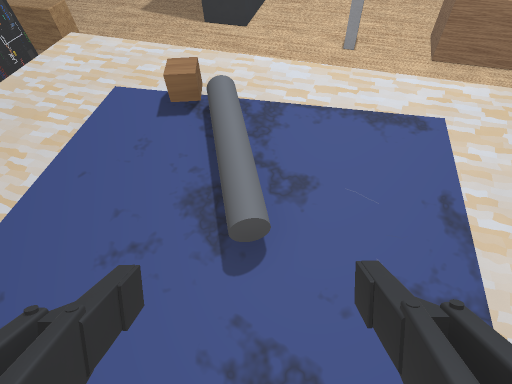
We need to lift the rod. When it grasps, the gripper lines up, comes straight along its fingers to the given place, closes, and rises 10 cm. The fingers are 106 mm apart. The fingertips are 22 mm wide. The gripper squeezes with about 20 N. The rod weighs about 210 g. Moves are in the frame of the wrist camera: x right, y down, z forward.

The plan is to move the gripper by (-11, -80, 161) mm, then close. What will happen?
It's held firmly, and lifts cleanly.

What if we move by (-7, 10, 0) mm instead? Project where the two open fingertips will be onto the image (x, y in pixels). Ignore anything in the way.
(128, 304) and (340, 301)

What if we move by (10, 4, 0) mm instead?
(162, 292) and (374, 289)

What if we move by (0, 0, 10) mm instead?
(149, 279) and (348, 276)

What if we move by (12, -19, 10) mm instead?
(171, 243) and (370, 239)
